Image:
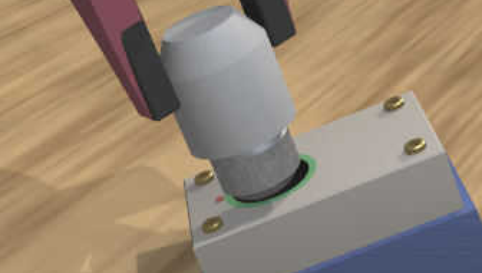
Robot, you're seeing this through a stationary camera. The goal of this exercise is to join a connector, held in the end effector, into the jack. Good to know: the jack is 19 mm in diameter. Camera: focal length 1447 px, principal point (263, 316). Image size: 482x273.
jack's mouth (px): (270, 180)
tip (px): (265, 184)
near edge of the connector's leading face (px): (269, 195)
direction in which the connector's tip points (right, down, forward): [0.36, 0.81, 0.47]
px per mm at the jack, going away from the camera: 1.8
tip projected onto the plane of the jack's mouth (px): (270, 197)
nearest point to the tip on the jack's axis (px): (264, 167)
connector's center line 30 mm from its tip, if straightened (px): (216, 65)
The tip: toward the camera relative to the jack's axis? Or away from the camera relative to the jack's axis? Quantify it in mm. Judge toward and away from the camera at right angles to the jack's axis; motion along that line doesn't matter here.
toward, 8.5 mm
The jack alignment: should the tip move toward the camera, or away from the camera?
away
